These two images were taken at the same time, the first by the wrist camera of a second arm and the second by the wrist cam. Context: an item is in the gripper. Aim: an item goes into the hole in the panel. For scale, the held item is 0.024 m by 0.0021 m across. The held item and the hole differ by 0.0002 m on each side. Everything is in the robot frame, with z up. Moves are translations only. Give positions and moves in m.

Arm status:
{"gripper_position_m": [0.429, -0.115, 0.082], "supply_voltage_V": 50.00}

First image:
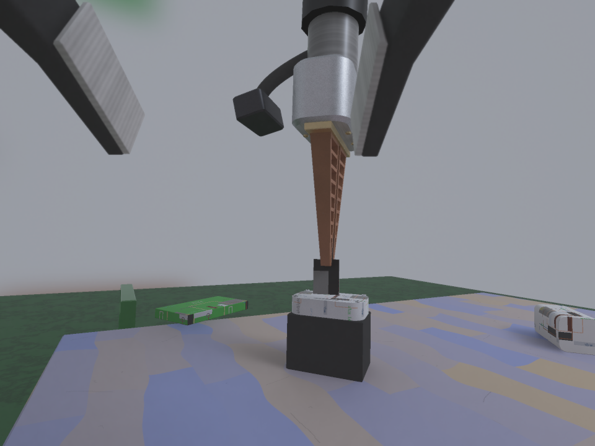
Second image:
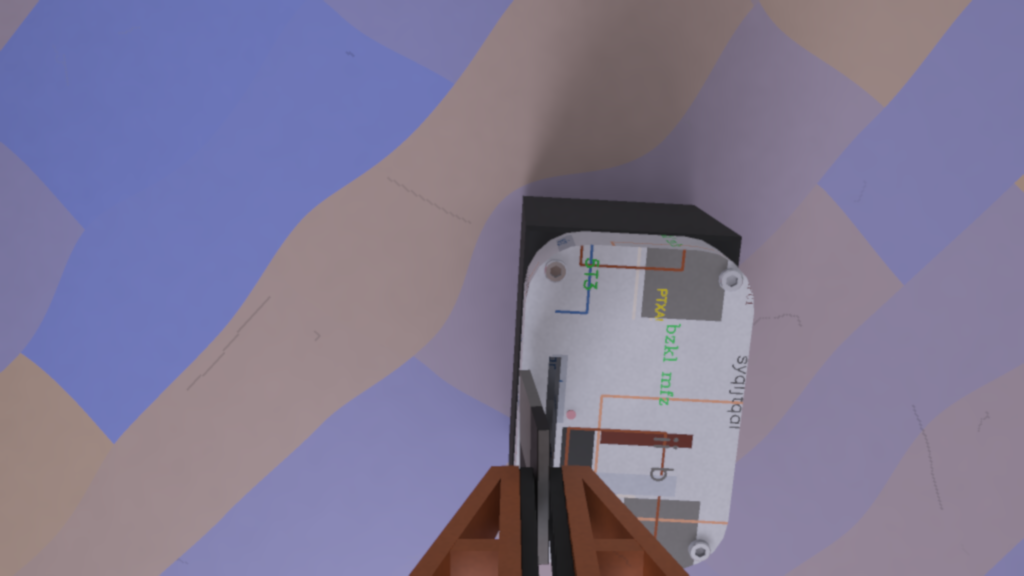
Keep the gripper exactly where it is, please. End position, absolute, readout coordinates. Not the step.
[0.429, -0.115, 0.082]
